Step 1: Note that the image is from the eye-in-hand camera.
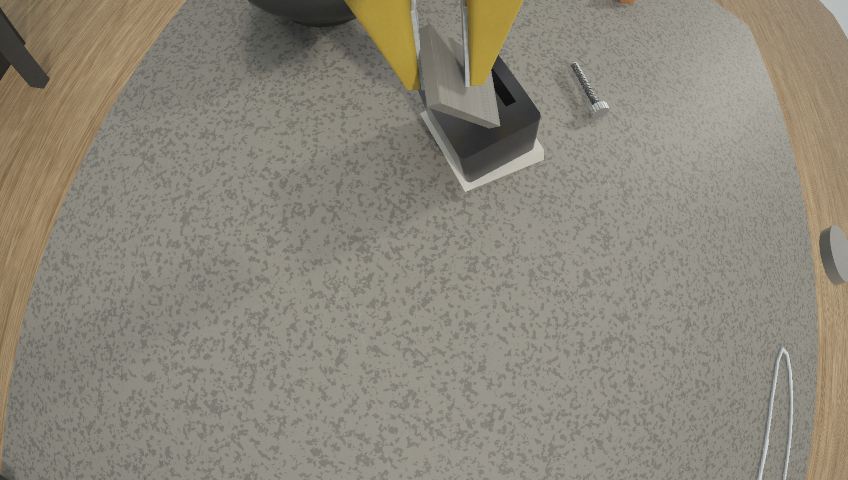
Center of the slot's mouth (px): (495, 81)
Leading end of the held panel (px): (490, 96)
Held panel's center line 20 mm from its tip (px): (467, 84)
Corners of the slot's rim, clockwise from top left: (475, 62), (484, 57), (516, 101), (505, 106)
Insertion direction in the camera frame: [0.17, 0.15, 0.97]
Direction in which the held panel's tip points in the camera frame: [0.51, -0.10, 0.85]
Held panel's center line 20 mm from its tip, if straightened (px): (488, 68)
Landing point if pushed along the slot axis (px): (490, 108)

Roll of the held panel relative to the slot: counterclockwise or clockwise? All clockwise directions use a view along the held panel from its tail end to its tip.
Clockwise

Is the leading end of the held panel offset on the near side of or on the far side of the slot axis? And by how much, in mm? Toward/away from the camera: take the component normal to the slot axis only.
13.1 mm to the near side

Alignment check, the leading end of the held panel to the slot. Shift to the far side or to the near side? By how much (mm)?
13.1 mm to the far side

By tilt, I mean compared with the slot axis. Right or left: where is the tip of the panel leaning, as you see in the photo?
right

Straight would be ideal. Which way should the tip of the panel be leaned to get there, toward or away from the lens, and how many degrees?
Toward the lens, 15°

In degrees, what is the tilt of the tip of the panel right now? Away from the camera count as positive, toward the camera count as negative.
+15°
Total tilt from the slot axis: 26°
